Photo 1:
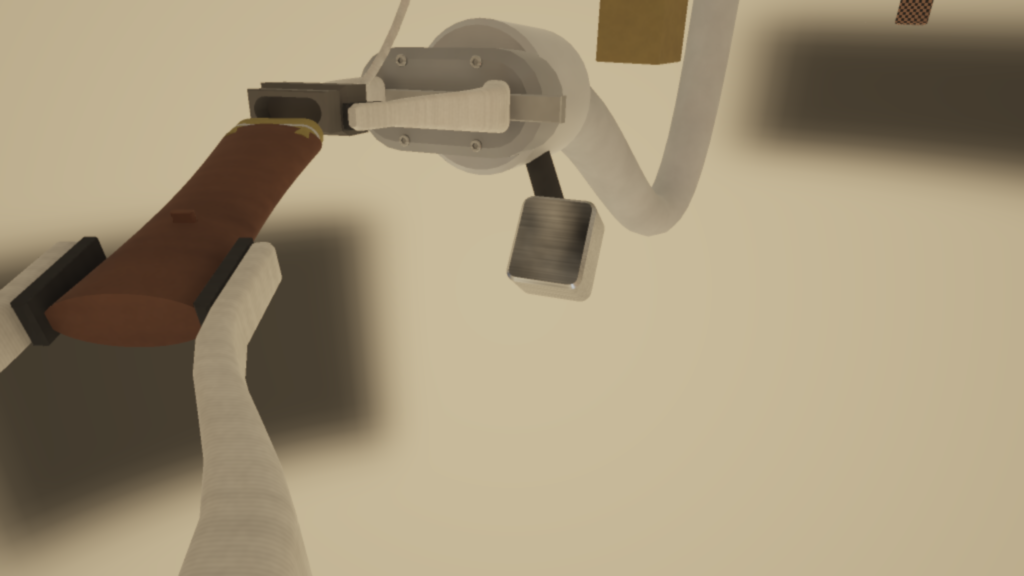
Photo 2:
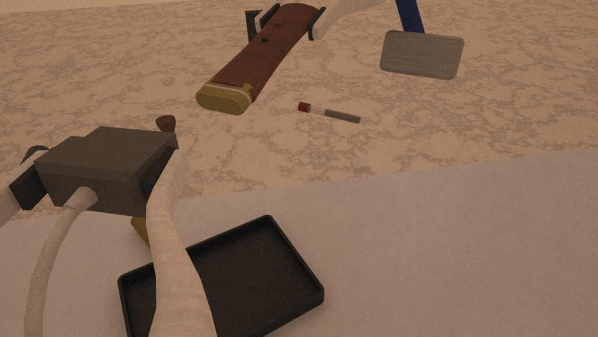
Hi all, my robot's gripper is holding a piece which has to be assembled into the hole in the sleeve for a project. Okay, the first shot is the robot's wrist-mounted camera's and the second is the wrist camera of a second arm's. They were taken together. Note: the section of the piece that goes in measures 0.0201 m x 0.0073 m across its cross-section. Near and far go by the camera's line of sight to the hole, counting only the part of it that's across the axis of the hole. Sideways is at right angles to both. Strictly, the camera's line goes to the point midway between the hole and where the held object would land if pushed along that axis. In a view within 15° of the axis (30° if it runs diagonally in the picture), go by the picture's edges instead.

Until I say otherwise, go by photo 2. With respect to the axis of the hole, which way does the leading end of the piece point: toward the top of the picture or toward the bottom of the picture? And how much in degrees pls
Down, 2°
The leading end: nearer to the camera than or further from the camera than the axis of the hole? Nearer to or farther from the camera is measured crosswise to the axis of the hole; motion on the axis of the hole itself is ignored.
Nearer
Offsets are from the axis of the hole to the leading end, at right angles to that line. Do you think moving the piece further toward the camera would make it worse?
Yes
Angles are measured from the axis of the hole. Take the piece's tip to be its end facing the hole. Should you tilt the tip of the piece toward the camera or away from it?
toward
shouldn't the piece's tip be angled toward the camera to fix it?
yes
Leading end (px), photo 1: [281, 132]
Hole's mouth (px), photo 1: [287, 111]
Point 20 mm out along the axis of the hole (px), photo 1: [242, 116]
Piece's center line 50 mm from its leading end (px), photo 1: [192, 241]
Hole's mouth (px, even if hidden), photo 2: [142, 145]
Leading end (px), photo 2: [218, 104]
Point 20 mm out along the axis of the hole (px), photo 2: [174, 116]
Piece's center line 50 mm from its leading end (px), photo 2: [279, 35]
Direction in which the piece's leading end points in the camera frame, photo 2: [-0.40, 0.71, -0.59]
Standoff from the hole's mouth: 26 mm
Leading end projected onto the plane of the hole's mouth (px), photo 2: [183, 141]
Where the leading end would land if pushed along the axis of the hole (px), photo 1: [334, 123]
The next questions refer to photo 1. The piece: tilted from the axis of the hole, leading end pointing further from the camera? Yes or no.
Yes
